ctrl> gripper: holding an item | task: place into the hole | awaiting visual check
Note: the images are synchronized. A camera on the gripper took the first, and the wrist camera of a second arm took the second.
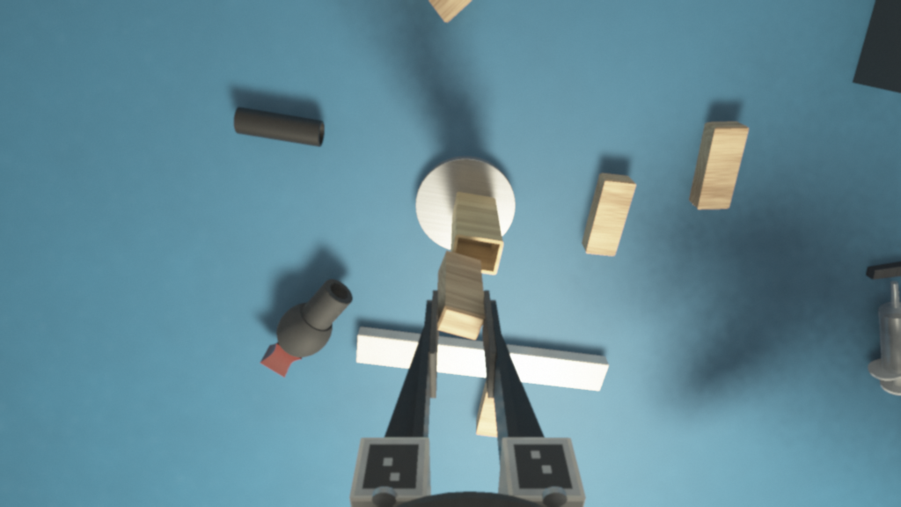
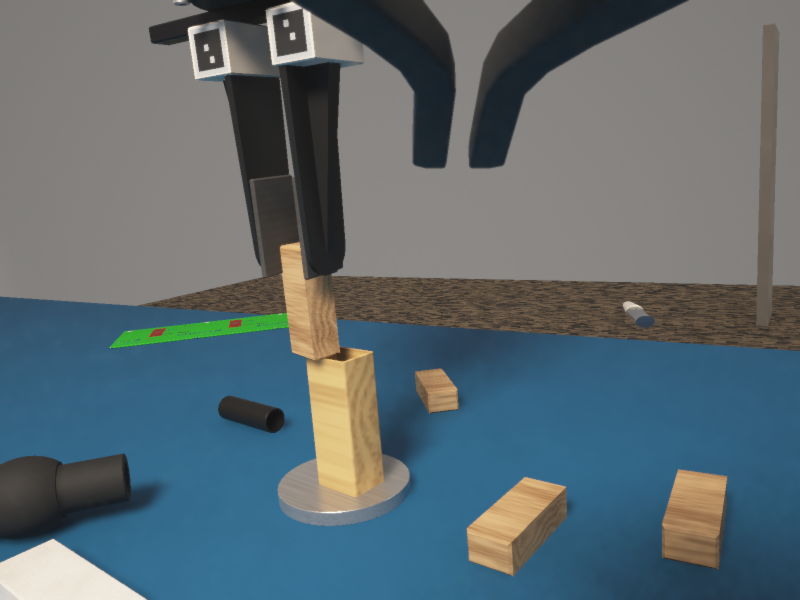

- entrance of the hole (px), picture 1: (476, 254)
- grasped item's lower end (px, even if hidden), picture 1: (459, 264)
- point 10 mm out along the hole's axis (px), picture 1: (476, 266)
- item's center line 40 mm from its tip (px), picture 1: (460, 321)
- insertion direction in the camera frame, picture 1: [0.01, -0.47, 0.88]
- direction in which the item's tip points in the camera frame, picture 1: [0.00, -0.52, 0.86]
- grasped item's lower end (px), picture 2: (316, 354)
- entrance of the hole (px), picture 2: (339, 354)
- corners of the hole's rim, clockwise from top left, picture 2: (309, 355), (336, 346), (369, 352), (343, 361)
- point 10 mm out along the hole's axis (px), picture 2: (336, 328)
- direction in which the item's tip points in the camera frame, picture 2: [0.08, 0.97, 0.23]
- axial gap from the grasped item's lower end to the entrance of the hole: 0.6 mm
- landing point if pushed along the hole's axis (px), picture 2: (316, 355)
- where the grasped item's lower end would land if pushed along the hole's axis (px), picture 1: (459, 264)
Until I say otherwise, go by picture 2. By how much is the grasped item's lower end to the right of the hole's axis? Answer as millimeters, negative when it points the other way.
-8.6
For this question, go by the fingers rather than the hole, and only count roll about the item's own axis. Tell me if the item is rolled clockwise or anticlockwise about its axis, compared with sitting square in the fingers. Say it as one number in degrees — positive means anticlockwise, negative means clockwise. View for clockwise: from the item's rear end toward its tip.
-19
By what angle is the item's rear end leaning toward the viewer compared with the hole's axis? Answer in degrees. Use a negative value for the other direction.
3
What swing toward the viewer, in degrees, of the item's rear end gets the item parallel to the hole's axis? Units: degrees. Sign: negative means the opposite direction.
-3
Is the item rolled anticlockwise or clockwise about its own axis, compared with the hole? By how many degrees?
clockwise, 9 deg
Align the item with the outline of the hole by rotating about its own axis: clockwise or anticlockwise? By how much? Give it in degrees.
anticlockwise, 9 deg
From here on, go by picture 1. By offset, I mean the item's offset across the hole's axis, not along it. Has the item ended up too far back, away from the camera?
Yes
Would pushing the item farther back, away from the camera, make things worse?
Yes
